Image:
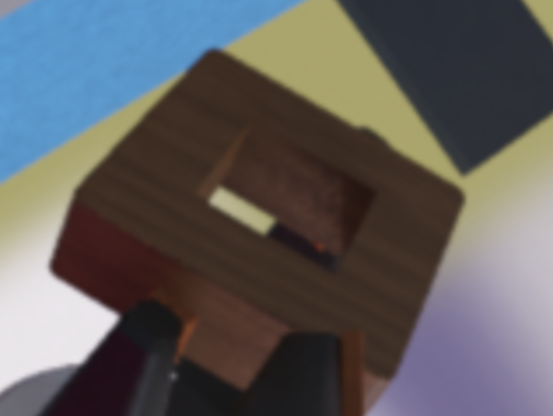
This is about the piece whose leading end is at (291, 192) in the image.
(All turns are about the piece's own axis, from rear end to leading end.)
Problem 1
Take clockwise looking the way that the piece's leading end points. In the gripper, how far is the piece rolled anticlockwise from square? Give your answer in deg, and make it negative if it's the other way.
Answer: -12
